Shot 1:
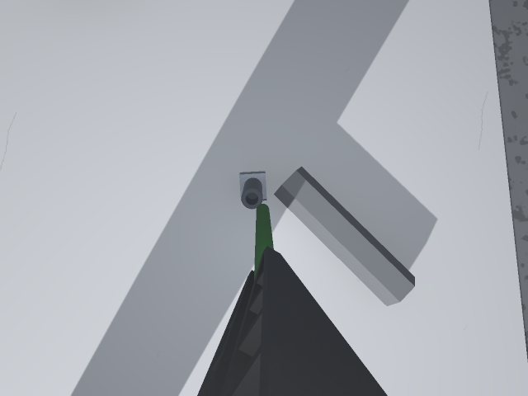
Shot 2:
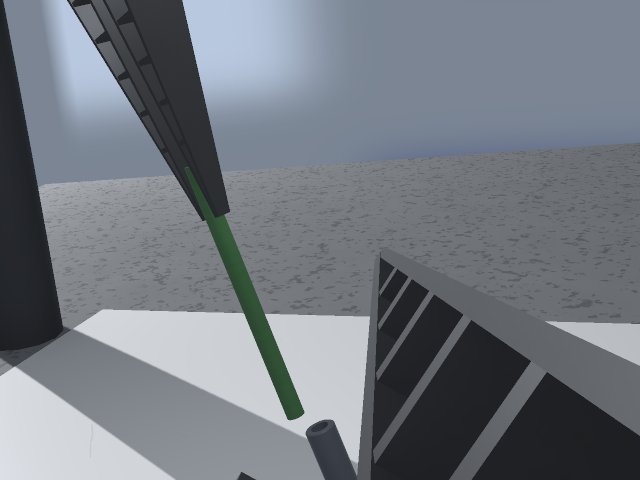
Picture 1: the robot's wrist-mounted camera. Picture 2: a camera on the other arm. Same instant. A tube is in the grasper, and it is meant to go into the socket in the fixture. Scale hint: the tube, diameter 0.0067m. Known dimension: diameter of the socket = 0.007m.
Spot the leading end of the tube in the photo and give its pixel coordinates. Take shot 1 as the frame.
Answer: [262, 209]

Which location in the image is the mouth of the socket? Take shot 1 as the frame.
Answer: [251, 198]

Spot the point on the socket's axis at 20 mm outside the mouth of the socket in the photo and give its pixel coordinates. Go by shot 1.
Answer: [251, 207]

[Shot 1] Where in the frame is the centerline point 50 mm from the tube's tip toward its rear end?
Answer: [263, 239]

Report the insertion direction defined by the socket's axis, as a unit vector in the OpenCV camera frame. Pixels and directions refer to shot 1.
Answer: [-0.01, -0.21, 0.98]

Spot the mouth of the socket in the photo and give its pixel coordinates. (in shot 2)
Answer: [319, 426]

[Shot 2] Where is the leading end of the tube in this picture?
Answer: [295, 415]

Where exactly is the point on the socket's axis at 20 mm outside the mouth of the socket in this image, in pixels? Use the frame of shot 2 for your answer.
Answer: [299, 378]

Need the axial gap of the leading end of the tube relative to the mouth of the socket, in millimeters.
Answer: 8.9 mm

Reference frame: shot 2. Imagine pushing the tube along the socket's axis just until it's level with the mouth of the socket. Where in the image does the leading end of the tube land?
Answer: [305, 436]

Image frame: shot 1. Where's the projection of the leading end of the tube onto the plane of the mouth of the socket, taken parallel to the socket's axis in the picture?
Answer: [262, 205]

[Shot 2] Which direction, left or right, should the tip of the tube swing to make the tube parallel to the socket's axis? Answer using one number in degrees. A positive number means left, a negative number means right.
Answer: -0.8

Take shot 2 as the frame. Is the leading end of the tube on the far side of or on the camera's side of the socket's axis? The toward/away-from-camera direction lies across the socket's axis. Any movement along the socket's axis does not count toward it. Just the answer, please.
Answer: Camera's side

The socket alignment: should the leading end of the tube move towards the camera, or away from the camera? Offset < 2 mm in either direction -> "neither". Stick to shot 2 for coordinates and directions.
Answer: Away

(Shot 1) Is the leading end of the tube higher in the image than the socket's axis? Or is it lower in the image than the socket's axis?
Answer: Lower

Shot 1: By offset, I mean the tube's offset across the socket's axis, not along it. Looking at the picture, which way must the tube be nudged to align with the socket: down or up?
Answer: Up
